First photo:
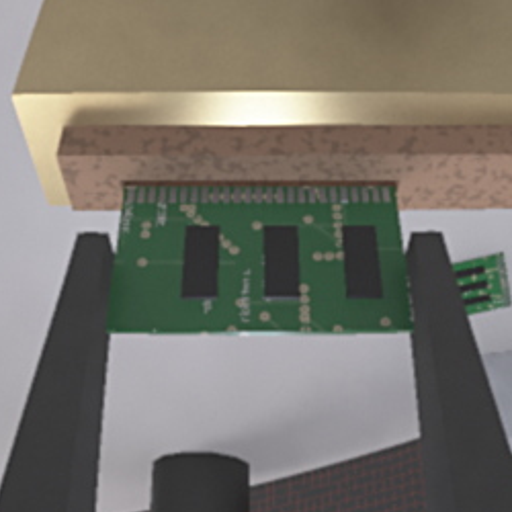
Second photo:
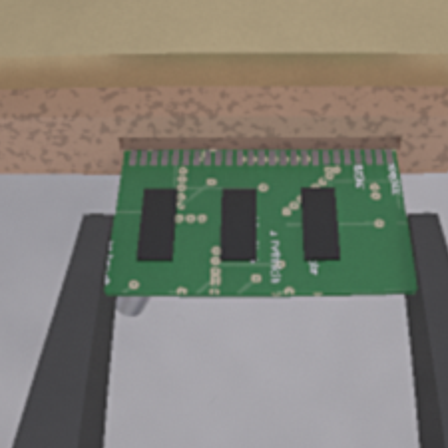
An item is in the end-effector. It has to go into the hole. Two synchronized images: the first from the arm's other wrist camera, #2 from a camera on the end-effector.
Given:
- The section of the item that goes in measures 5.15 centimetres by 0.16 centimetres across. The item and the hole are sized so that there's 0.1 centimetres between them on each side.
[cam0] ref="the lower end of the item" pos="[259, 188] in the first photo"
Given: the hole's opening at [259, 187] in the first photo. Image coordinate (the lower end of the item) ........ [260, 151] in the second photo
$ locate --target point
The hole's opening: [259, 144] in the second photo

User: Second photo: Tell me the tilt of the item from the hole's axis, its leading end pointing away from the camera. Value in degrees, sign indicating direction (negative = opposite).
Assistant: 0
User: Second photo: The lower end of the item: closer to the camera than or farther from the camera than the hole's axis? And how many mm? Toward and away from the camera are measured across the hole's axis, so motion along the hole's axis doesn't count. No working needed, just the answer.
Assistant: 0.9 mm farther
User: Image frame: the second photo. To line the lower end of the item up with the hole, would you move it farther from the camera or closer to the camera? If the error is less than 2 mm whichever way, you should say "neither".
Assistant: neither
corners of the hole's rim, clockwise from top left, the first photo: [120, 181], [399, 180], [397, 192], [123, 192]
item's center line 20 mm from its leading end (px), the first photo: [259, 278]
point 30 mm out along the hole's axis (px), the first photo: [260, 326]
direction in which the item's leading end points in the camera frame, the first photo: [-0.01, -0.76, 0.65]
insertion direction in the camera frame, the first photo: [-0.01, -0.76, 0.65]
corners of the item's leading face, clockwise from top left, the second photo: [127, 149], [392, 148], [391, 153], [128, 154]
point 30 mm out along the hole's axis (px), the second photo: [260, 282]
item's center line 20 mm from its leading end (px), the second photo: [260, 240]
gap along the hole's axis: 1.0 mm
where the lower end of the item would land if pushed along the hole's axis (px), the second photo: [260, 147]
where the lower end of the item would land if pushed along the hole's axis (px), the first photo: [259, 184]
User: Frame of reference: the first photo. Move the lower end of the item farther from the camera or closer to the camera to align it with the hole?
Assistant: farther
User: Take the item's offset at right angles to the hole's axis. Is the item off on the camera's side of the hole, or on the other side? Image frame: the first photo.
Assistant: the camera's side
